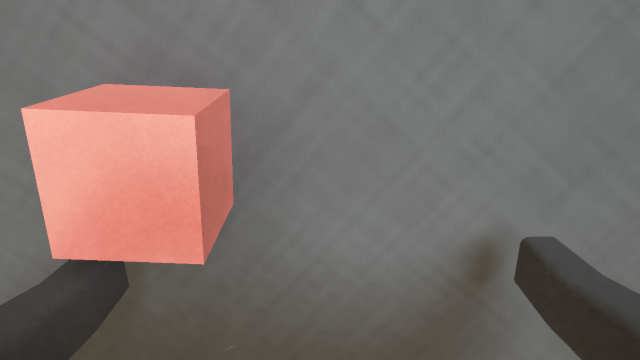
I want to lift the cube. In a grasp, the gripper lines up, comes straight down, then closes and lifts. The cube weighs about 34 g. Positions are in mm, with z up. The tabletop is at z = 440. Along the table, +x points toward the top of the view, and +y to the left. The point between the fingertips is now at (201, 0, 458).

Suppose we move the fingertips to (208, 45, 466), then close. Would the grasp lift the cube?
Yes

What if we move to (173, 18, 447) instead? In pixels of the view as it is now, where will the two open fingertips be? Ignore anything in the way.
(98, 324) and (429, 320)
